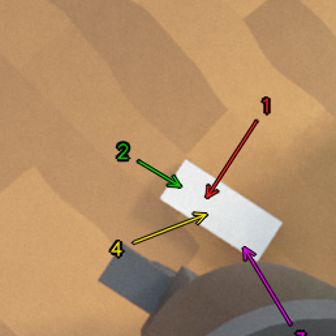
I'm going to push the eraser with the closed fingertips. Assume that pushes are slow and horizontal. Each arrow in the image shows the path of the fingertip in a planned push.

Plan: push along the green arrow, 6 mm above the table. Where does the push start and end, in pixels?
From [138, 161] to [179, 186]

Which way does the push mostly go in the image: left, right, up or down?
right

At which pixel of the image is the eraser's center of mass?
[220, 210]

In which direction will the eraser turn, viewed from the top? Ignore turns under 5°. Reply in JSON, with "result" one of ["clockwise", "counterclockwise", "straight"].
{"result": "straight"}
